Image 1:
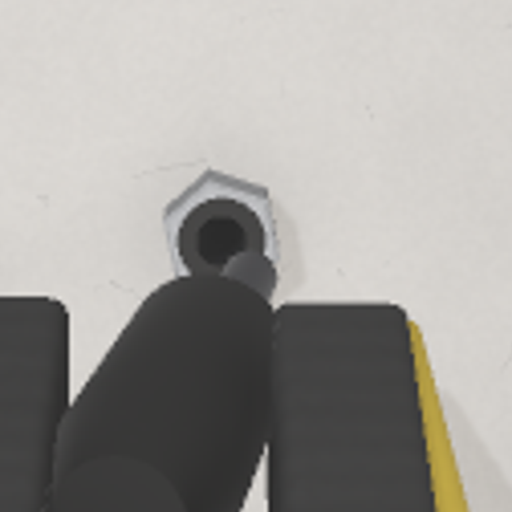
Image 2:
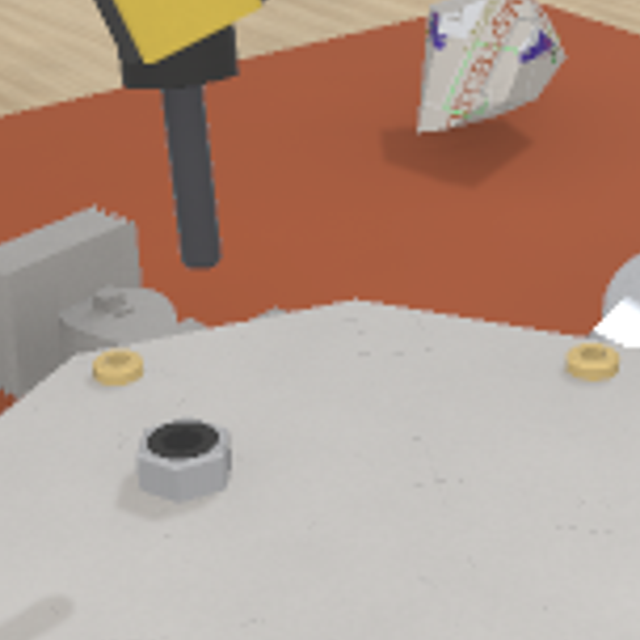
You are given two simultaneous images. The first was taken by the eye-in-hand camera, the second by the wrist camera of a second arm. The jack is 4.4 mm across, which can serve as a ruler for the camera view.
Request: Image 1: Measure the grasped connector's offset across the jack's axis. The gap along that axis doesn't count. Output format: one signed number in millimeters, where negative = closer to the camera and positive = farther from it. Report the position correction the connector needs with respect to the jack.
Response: 3

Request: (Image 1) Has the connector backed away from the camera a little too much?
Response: No

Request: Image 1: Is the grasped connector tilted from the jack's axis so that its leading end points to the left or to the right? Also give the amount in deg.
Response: Right, 10.4°

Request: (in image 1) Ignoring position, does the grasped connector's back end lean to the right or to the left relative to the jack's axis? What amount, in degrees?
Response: Left, 10.4°
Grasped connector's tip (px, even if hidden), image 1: (252, 274)
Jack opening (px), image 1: (221, 241)
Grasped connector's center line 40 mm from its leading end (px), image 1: (132, 500)
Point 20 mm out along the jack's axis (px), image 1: (223, 317)
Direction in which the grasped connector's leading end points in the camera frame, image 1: [0.17, -0.05, 0.98]
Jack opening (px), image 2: (182, 440)
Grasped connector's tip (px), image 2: (202, 266)
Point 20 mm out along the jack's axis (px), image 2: (165, 264)
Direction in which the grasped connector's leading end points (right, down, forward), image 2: [0.10, 0.94, 0.32]
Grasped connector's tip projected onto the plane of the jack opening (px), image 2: (217, 444)
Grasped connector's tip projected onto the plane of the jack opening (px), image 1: (246, 203)

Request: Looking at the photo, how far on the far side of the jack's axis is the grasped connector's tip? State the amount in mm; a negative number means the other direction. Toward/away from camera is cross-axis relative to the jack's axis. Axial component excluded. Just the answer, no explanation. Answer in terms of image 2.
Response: -2

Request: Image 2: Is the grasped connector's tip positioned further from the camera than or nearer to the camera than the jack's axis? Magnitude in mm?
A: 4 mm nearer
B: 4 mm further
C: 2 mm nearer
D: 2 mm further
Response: C

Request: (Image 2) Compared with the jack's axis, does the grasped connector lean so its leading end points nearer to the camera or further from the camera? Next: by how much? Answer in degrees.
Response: Nearer, 10.3°
